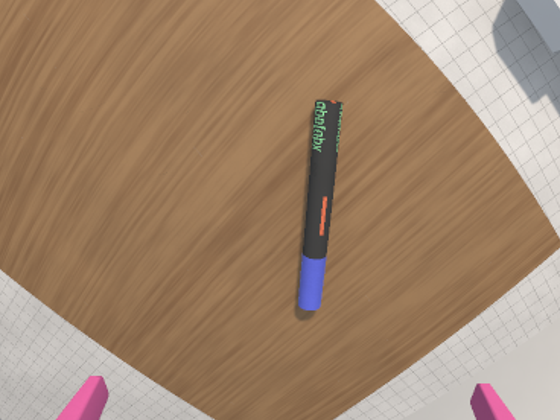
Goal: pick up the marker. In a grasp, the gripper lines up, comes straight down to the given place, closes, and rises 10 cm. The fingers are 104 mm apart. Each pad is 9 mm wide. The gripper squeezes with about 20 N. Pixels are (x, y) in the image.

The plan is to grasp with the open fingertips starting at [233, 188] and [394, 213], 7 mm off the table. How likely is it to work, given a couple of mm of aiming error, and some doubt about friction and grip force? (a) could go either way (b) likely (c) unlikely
b
